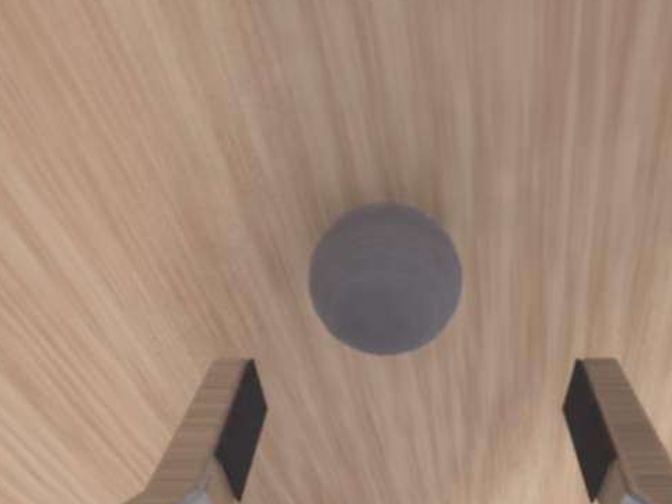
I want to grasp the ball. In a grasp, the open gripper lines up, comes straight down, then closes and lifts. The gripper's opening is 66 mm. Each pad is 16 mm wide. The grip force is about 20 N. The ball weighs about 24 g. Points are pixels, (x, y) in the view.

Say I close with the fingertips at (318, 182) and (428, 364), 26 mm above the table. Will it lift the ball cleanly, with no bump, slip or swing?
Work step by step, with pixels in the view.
Way in: clear.
The fingers overlap it by 17 mm from their tips.
Width at the pads: 40 mm
Once gripped, the pads press on it about 10° from head-on.
Weight: about 24 g
Center of mass: (385, 279), 1 mm horizontally from the middle of where it's gripped
The pads can hold that.
Answer: Yes
